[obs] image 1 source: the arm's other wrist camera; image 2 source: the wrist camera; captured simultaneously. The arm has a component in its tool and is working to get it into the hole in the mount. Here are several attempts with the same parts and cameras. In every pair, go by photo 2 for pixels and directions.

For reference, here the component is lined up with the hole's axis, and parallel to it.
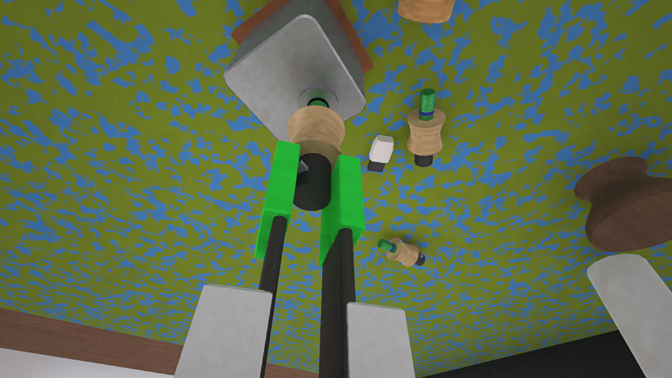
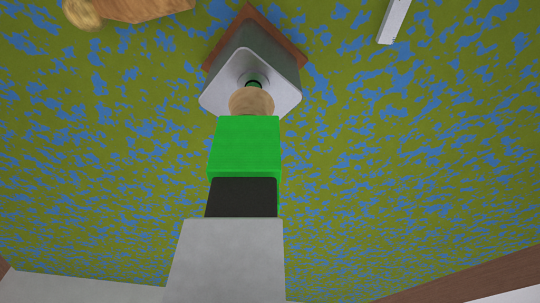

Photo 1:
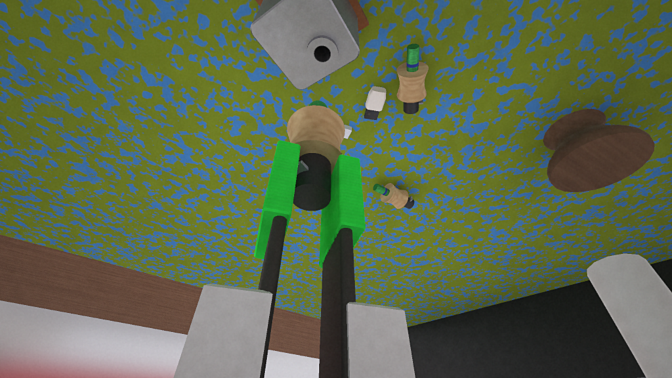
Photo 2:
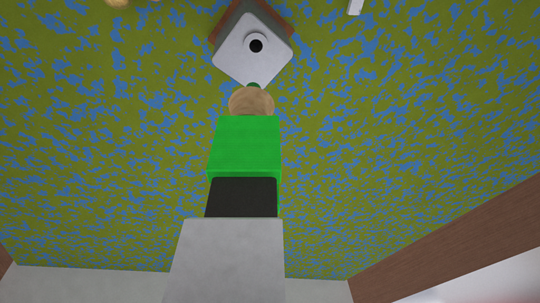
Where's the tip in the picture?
(253, 88)

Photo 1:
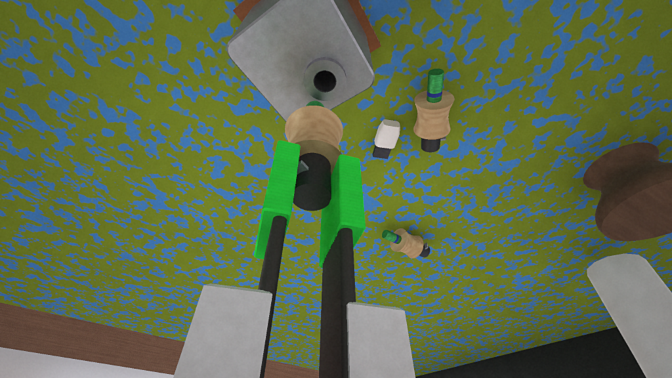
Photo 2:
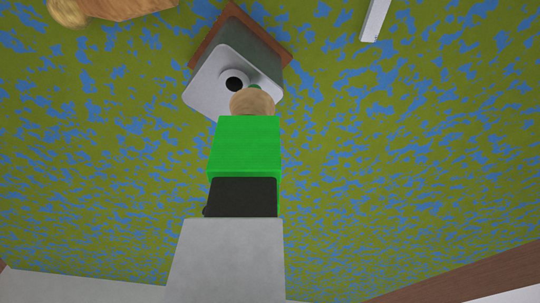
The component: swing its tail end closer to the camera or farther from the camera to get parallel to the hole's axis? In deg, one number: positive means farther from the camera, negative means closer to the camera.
1
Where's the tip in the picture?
(254, 90)

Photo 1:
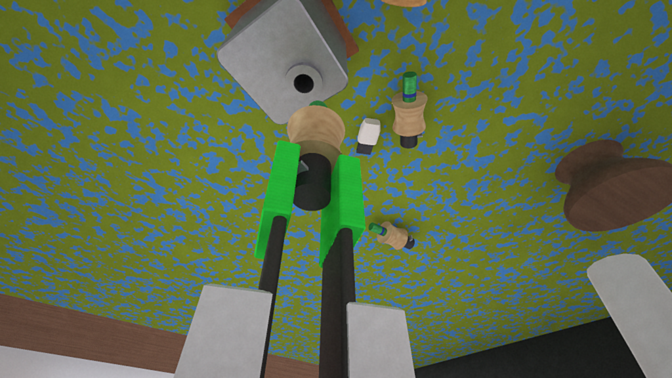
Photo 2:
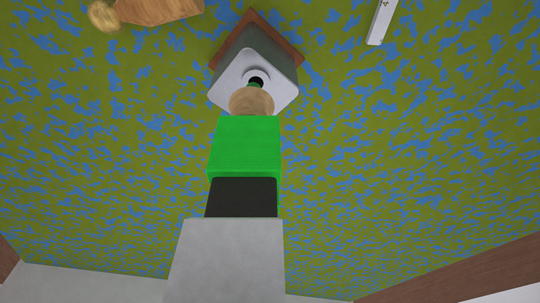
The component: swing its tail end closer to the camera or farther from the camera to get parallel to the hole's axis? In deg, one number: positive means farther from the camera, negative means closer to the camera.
0
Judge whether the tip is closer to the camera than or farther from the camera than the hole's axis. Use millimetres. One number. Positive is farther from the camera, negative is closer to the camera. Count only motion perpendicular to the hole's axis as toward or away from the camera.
-8.1
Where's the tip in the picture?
(253, 88)

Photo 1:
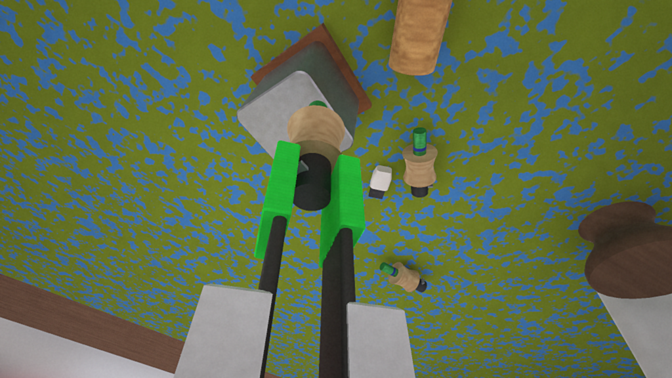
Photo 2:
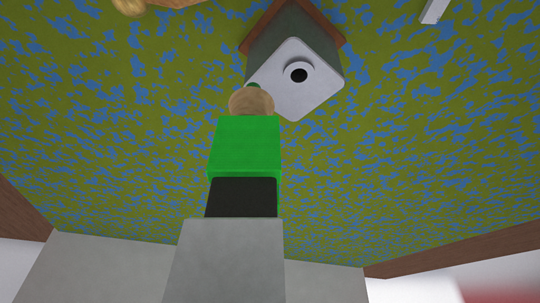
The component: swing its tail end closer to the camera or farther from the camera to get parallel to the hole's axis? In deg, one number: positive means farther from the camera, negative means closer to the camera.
8
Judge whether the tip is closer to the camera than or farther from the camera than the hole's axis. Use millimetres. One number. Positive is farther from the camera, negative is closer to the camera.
1.1
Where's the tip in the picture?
(253, 88)
